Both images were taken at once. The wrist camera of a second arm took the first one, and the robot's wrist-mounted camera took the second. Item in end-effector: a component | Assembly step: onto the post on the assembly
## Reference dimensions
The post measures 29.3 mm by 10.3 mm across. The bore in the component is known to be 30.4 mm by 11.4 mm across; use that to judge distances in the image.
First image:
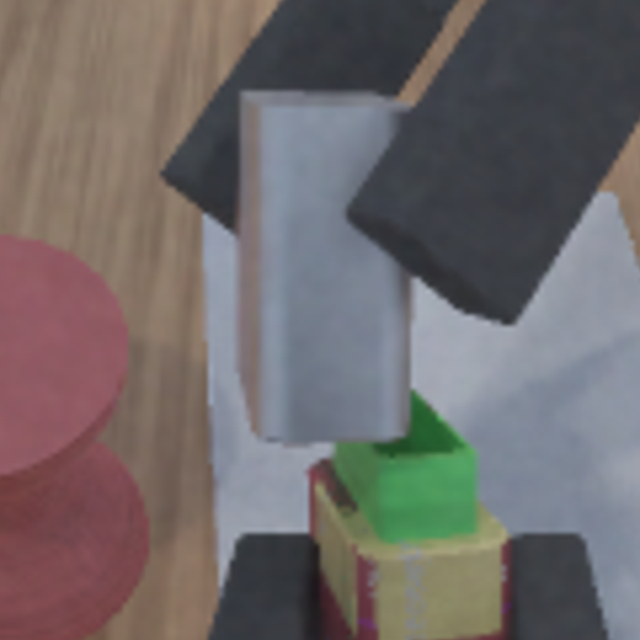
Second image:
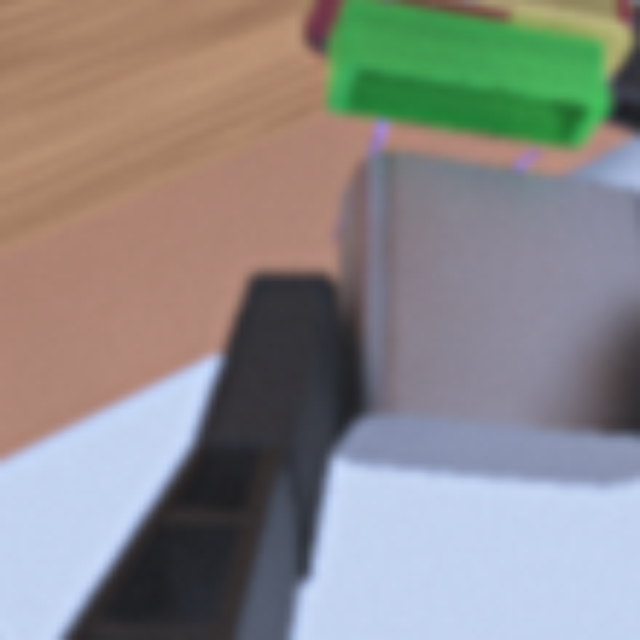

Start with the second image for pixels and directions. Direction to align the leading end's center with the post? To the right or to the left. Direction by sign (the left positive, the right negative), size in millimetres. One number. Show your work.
Leading end at [495, 200], post at [466, 109]
Gap along the axis ≈ 5.1 mm
Pushed straight on, it lands at [495, 161]
Its miss has a component of 29.1 px to the right
Scale that way ≈ 9.1 px/mm
Offset = 29.1 / 9.1 = 3.2 mm
Answer: 3.2
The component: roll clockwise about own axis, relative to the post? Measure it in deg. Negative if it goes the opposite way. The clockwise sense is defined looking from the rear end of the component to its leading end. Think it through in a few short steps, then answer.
Across its leading end, its midline runs from [349, 178] to [633, 221]
Matched to the post, that would run from [347, 181] to [636, 217]
So it's rolled about 3° clockwise
Answer: 3
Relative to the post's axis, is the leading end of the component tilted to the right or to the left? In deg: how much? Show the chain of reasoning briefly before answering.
Leading end at [495, 200]
30 mm back along its center line: [506, 452]
If it were straight, that would be at [496, 456]
The difference has a component of 9.4 px to the right
At about 9.82 px/mm, that's 9.4 / 9.82 = 1.0 mm
Its rear end leans asin(1.0 / 30) = 2° that way, so its leading end points to the left
Answer: left, 2°
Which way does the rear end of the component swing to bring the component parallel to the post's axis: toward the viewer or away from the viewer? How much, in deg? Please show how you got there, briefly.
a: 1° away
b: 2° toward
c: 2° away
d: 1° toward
Leading end at [495, 200]
30 mm back along its center line: [506, 452]
If it were straight, that would be at [496, 456]
The difference has a component of 3.6 px toward the viewer
At about 3.1 px/mm, that's 3.6 / 3.1 = 1.2 mm
Its rear end leans asin(1.2 / 30) = 2° that way, so its leading end points away from the viewer
Answer: c
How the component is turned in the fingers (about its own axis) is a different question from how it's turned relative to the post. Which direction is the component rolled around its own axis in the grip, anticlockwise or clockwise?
clockwise
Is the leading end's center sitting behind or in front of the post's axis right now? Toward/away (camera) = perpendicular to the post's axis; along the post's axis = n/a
behind
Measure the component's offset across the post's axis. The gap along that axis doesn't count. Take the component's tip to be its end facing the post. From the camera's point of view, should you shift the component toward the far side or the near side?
The near side
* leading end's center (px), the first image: [315, 397]
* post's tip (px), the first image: [398, 422]
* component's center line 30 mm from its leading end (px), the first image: [320, 100]
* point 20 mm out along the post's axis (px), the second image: [465, 278]
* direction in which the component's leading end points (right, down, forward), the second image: [-0.05, -0.79, 0.61]
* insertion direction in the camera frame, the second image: [-0.01, -0.81, 0.58]
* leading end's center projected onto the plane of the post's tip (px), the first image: [317, 444]
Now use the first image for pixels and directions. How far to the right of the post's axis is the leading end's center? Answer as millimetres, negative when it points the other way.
-8.6
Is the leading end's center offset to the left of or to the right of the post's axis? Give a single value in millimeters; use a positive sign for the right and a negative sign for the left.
-8.6
